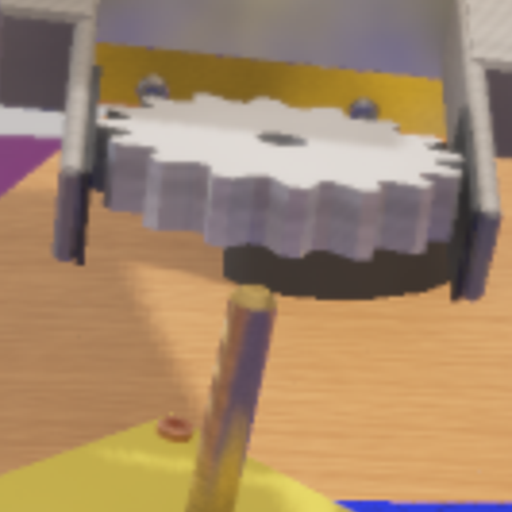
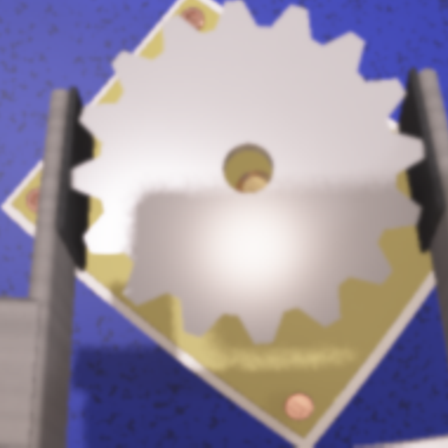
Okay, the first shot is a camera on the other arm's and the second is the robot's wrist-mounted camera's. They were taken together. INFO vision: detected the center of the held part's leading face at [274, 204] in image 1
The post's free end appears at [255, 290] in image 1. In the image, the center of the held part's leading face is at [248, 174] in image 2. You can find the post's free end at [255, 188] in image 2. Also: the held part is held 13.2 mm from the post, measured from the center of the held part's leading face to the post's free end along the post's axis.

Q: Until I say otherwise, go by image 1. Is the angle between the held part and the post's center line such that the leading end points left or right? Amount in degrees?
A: 5 degrees right

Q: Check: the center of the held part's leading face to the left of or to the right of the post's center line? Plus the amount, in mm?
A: 0 mm

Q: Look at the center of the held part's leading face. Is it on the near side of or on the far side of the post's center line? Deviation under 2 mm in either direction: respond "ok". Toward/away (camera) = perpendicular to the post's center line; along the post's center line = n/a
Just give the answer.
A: ok

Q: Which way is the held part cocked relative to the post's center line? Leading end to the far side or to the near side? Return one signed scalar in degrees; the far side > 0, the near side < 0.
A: -5

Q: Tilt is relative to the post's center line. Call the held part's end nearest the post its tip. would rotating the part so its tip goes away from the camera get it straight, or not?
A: yes
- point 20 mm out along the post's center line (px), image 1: [283, 159]
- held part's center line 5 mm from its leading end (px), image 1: [278, 170]
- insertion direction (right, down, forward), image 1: [-0.21, 0.89, 0.40]
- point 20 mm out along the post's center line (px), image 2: [244, 165]
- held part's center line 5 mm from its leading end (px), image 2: [248, 171]
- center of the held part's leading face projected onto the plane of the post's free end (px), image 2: [255, 188]
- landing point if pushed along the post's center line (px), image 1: [256, 290]
